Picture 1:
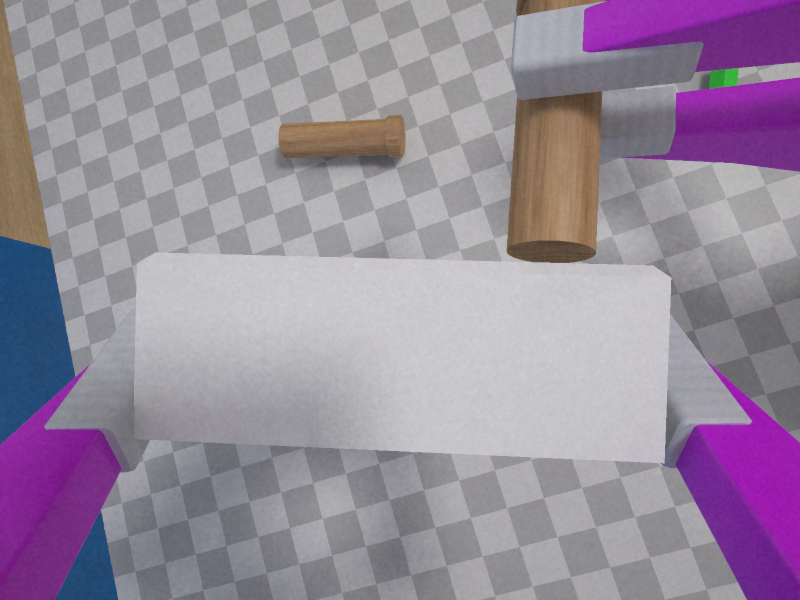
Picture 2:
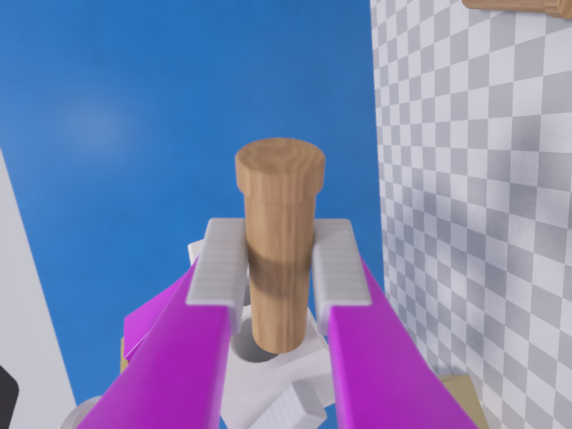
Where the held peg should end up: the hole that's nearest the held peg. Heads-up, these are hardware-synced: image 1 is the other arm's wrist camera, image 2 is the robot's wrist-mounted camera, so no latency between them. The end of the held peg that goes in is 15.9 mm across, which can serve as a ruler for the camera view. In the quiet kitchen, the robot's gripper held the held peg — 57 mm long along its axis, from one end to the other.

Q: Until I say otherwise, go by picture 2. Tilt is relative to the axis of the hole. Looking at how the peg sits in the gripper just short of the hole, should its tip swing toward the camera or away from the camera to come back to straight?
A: Its tip should swing 3° toward the camera.

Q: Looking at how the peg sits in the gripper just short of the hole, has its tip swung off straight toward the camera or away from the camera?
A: Its tip has swung 3° away from the camera.

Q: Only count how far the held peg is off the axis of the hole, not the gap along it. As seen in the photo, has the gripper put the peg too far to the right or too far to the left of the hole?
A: It has put it too far to the right.

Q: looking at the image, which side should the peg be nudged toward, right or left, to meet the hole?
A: left

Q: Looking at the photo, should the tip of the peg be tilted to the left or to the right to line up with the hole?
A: To the right.

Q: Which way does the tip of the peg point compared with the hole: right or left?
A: Left

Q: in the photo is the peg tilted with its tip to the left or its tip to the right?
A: left

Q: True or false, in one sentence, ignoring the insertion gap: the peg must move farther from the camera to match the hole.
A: True, it must move farther from the camera.

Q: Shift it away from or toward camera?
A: Away

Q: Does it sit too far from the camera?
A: No.
